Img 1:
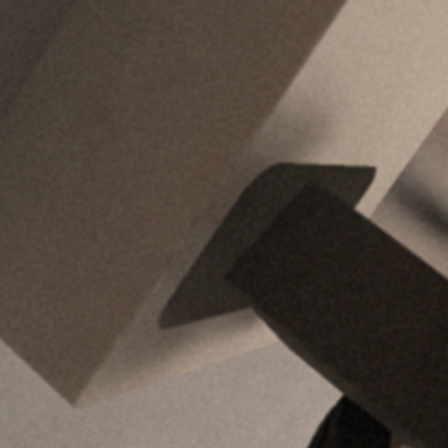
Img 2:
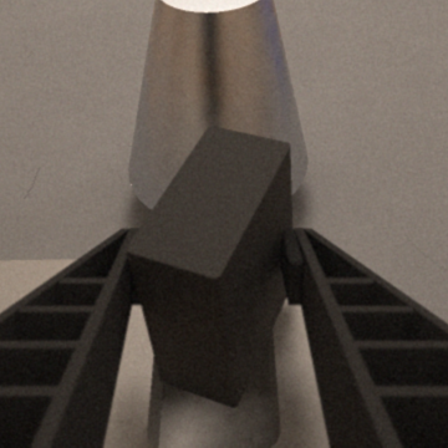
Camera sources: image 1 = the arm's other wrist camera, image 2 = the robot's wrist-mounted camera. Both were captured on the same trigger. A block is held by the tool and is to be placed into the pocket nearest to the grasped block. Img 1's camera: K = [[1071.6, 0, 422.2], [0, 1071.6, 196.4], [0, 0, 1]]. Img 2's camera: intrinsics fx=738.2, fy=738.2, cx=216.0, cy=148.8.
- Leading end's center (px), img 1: (299, 270)
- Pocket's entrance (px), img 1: (279, 240)
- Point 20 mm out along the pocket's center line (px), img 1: (411, 350)
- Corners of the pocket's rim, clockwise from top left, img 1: (262, 161), (384, 166), (292, 297), (144, 334)
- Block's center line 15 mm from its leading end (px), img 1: (393, 344)
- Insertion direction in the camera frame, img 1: [-0.76, -0.60, 0.22]
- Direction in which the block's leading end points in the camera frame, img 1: [-0.76, -0.55, 0.34]
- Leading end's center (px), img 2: (230, 326)
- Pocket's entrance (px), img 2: (213, 360)
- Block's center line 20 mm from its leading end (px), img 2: (221, 255)
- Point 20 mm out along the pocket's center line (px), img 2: (210, 279)
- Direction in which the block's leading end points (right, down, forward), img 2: [0.09, 0.74, 0.66]
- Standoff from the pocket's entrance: 2.4 mm
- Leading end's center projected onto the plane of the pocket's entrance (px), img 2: (230, 335)
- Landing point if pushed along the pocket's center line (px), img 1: (285, 257)
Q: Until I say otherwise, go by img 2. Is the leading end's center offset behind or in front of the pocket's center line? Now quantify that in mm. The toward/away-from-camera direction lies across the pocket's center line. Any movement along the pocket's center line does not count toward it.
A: 5.5 mm behind
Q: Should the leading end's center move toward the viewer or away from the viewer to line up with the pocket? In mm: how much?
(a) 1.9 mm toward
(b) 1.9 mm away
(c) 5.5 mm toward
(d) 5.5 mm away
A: c
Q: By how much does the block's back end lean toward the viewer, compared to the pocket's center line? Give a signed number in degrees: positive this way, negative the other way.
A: +6
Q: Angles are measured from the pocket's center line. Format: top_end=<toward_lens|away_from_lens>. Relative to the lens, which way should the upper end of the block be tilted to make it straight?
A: top_end=away_from_lens
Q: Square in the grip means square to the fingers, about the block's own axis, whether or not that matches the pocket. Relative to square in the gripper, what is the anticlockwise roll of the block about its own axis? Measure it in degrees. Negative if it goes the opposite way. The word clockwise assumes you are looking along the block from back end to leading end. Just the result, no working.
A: -24
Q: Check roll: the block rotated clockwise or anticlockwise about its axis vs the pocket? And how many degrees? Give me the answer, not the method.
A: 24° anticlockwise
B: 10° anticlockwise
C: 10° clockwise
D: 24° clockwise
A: D
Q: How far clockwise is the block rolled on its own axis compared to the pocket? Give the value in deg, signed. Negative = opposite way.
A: +24
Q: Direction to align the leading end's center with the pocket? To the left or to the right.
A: Left
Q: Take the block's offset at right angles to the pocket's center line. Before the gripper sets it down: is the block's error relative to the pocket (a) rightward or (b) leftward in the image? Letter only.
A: a
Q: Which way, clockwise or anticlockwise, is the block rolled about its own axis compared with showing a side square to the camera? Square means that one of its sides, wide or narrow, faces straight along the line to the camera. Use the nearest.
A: Clockwise
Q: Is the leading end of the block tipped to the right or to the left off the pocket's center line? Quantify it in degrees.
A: 4° right
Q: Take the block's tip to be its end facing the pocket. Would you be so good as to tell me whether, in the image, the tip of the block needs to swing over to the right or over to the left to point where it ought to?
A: It needs to swing 4° over to the left.
